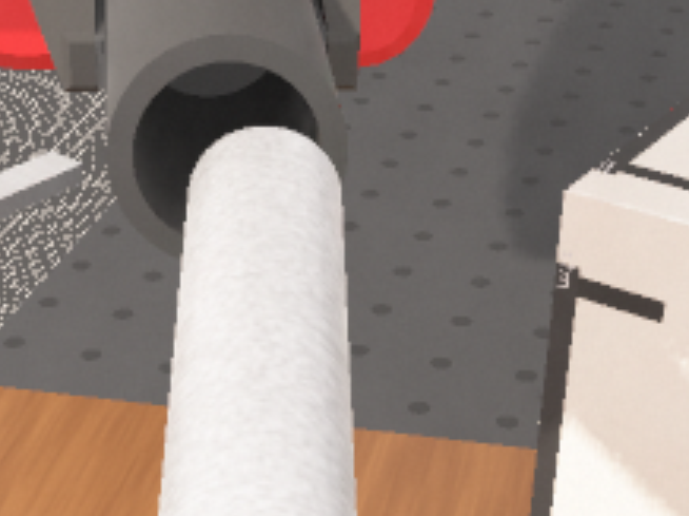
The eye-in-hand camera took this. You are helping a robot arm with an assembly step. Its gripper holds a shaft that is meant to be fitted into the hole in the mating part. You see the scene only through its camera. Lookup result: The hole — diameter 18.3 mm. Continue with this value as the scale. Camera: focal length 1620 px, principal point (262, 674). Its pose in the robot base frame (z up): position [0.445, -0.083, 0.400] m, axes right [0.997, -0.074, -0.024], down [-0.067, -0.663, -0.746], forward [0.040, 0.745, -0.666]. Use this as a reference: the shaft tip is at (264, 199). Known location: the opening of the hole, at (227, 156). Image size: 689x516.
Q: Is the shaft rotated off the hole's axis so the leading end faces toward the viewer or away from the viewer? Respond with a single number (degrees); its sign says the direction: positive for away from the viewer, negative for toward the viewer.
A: -2
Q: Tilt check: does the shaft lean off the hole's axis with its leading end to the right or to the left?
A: right
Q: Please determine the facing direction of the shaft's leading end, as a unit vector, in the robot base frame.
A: [0.09, 1.00, 0.04]
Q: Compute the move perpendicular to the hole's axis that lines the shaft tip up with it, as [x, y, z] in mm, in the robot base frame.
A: [-2.9, 0.0, 0.3]
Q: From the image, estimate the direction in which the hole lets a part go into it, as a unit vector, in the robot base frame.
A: [0.00, 1.00, -0.01]
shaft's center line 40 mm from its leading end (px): (258, 463)
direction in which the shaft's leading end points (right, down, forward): [0.01, -0.70, 0.72]
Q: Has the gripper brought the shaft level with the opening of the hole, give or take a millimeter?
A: no
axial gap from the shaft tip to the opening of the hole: 9.1 mm
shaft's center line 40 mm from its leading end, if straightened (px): (306, 439)
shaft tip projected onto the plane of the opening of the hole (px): (257, 157)
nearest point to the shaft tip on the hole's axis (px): (233, 198)
